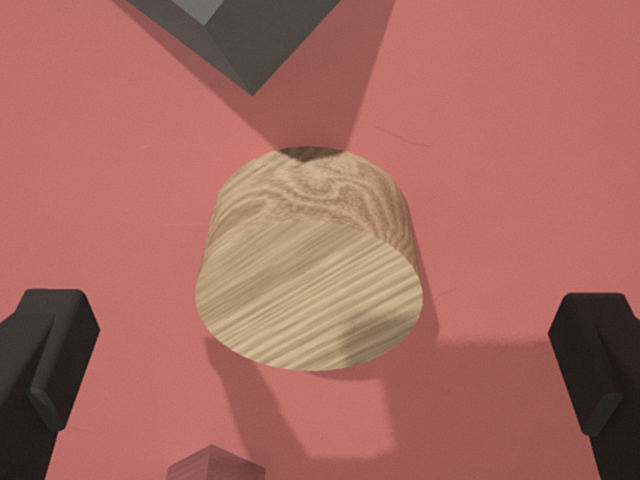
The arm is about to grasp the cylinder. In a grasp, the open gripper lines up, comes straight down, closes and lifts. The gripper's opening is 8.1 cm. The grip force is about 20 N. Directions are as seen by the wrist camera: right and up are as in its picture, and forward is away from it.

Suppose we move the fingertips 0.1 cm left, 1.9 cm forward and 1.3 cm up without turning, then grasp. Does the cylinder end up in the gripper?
Yes.

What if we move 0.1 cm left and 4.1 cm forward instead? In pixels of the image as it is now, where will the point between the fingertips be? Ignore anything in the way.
[316, 291]

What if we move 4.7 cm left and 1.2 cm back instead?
[21, 321]
